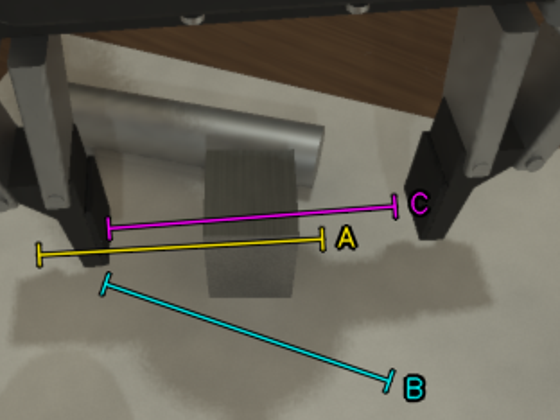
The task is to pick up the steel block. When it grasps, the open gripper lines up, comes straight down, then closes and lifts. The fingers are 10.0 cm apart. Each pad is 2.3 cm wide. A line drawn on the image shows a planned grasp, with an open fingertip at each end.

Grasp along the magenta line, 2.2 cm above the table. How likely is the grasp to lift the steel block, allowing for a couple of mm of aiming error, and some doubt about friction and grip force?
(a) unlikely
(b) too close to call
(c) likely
c
